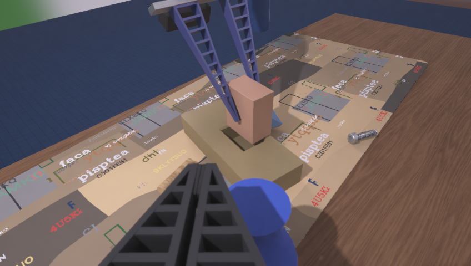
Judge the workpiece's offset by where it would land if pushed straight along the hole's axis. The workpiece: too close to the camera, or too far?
Too far
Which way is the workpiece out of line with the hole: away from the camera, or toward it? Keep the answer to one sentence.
It is out of line away from the camera.
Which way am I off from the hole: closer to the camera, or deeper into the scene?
Deeper into the scene.
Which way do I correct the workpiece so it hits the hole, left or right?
left
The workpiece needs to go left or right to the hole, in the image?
Left
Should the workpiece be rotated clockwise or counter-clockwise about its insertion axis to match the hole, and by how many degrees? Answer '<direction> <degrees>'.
clockwise 4.8
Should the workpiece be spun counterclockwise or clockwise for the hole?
Clockwise
